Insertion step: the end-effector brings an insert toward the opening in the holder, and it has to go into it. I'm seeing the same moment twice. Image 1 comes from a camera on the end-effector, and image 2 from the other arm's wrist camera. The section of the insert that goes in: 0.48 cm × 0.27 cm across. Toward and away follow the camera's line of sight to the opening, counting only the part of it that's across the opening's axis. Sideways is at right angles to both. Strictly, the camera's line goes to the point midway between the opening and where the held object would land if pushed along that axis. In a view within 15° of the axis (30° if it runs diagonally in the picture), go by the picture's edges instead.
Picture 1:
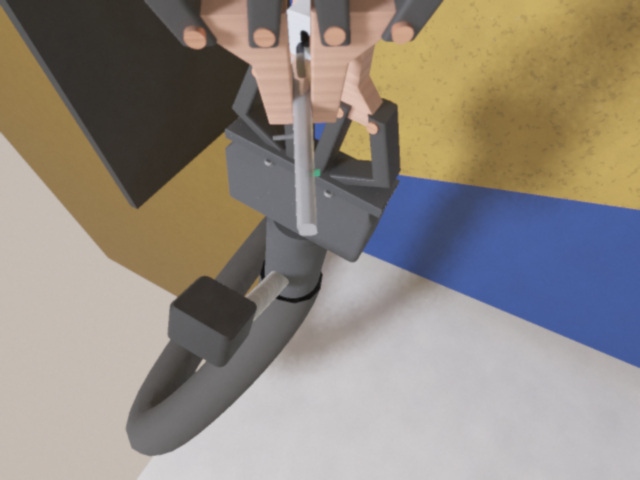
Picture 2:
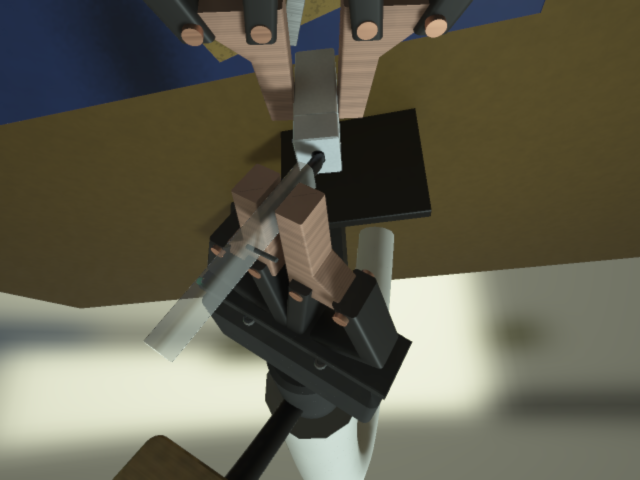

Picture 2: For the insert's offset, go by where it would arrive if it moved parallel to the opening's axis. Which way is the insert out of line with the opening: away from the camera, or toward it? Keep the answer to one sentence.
It is out of line toward the camera.
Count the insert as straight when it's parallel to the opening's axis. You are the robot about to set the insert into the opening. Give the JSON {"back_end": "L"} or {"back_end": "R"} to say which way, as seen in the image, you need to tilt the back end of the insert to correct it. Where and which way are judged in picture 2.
{"back_end": "R"}
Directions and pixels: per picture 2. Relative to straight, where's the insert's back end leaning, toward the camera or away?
It's leaning toward the camera.
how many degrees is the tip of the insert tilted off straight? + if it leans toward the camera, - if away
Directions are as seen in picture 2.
-5°
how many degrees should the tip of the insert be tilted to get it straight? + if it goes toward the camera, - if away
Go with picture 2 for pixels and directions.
+5°
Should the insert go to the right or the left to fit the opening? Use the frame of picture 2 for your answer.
It should go to the left.
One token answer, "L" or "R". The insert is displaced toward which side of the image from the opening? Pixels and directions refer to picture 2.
R
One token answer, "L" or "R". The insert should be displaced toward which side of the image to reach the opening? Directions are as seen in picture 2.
L
